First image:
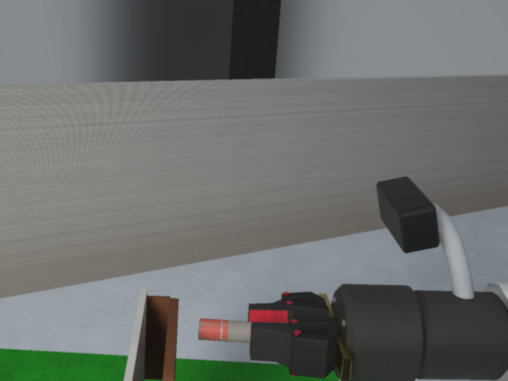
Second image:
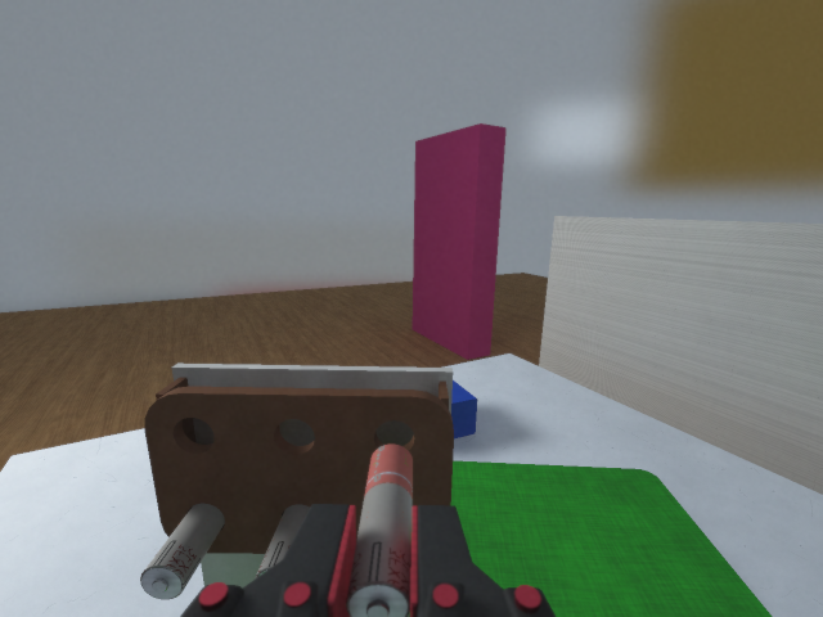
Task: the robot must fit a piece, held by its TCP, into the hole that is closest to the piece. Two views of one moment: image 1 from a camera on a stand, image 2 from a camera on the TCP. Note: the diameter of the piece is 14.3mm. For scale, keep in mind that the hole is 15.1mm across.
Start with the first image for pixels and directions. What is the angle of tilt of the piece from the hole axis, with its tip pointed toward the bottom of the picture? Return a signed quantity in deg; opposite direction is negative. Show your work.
Tip at (199, 328)
30 mm back along its center line: (243, 331)
If it were straight, that would be at (243, 330)
The difference has a component of 1.4 px toward the bottom of the picture
At about 1.51 px/mm, that's 1.4 / 1.51 = 0.9 mm
Its tail end leans asin(0.9 / 30) = 2° that way, so its tip points toward the top of the picture
=> -2
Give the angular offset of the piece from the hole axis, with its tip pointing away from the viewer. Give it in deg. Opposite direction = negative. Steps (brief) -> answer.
If it were straight, the piece would be seen about 91° from end-on
It's seen about 92° from end-on
Its tail end leans 92 - 91 = 1° away from the viewer, so its tip points toward the viewer
=> -1
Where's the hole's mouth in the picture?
(177, 328)
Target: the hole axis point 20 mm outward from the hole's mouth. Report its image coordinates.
(207, 329)
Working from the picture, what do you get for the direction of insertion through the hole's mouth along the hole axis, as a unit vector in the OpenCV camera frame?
[-1.00, -0.05, -0.08]
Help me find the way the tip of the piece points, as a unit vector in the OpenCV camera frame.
[-0.99, -0.08, -0.09]
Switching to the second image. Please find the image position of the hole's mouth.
(394, 438)
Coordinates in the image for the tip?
(391, 461)
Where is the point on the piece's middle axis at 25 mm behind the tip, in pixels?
(386, 518)
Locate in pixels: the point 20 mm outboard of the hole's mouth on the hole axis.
(390, 472)
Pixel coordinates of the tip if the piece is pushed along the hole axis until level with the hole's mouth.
(394, 437)
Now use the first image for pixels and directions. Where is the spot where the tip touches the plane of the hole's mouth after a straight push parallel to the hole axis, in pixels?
(177, 328)
